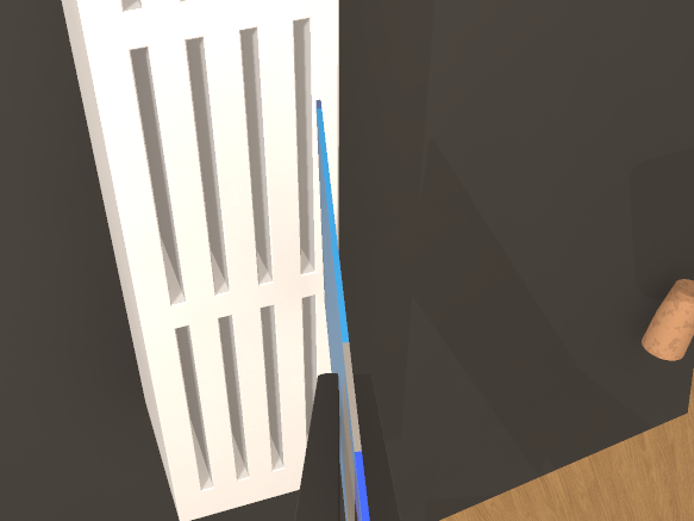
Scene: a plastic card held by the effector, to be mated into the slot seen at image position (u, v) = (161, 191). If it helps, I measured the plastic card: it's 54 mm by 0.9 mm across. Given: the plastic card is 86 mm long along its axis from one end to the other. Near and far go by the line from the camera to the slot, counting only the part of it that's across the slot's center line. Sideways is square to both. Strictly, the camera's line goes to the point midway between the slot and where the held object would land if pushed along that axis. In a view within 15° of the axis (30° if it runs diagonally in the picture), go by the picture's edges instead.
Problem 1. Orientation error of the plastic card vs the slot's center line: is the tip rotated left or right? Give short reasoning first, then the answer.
Tip at (322, 213)
50 mm back along its center line: (345, 425)
If it were straight, that would be at (432, 380)
The difference has a component of 97.4 px left
At about 6.29 px/mm, that's 97.4 / 6.29 = 15.5 mm
Its tail end leans asin(15.5 / 50) = 18° that way, so its tip points right
Answer: Right
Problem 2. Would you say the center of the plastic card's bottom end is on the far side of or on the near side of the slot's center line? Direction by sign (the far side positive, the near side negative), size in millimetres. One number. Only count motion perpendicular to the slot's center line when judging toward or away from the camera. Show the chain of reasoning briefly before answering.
Tip at (322, 213), slot at (161, 191)
Gap along the axis ≈ 6.4 mm
Pushed straight in, it lands at (312, 196)
Its miss has a component of 77.3 px to the far side
Scale that way ≈ 4.21 px/mm
Offset = 77.3 / 4.21 = 18.4 mm
Answer: 18.4
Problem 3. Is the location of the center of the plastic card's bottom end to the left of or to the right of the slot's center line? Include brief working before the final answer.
Tip at (322, 213), slot at (161, 191)
Gap along the axis ≈ 6.4 mm
Pushed straight in, it lands at (312, 196)
Its miss has a component of 129.9 px right
Scale that way ≈ 5.07 px/mm
Offset = 129.9 / 5.07 = 25.6 mm
Answer: Right
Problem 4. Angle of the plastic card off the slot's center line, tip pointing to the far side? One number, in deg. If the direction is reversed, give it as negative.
-3
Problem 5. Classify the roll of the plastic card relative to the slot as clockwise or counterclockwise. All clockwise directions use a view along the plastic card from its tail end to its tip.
Counterclockwise
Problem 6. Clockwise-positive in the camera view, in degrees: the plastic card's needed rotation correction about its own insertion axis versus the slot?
3°
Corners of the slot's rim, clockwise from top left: (130, 50), (148, 47), (186, 302), (172, 305)
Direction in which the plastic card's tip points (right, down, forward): [-0.03, -0.77, 0.63]
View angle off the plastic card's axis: 43°
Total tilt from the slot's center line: 18°
